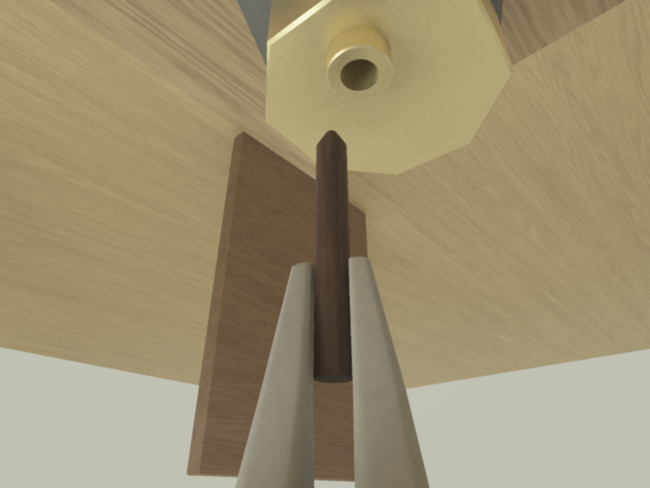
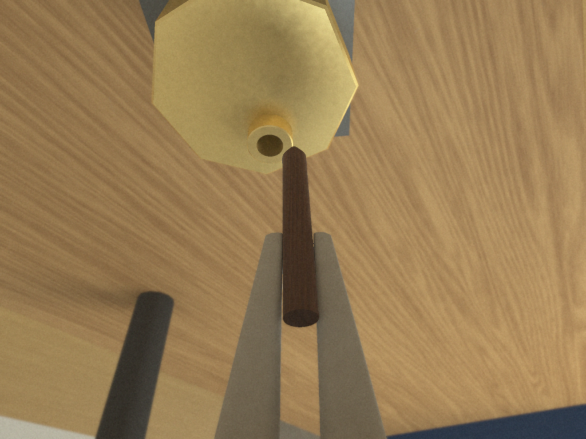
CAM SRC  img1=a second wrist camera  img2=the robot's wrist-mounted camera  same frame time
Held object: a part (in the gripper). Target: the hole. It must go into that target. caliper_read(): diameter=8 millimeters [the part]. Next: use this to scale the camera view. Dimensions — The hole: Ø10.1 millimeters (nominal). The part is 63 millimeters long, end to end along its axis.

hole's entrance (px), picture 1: [359, 75]
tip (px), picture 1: [331, 134]
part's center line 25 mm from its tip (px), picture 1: [332, 213]
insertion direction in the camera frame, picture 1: [0.00, -0.87, 0.50]
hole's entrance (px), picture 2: [269, 145]
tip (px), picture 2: [293, 149]
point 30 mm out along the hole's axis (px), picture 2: [268, 201]
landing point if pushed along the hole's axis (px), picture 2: [293, 129]
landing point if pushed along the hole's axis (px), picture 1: [331, 100]
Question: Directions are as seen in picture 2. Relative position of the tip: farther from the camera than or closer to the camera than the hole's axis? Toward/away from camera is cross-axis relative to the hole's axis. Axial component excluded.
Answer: closer
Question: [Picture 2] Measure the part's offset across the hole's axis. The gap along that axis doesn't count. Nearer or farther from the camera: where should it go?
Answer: farther
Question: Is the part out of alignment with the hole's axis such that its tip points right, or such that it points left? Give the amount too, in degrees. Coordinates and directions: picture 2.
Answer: 0 deg
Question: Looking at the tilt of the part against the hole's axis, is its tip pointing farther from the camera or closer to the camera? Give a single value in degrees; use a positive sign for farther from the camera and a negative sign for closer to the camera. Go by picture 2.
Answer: +1
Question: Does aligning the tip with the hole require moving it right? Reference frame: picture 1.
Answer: yes
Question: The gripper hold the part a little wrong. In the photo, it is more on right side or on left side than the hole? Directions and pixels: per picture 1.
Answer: Left side
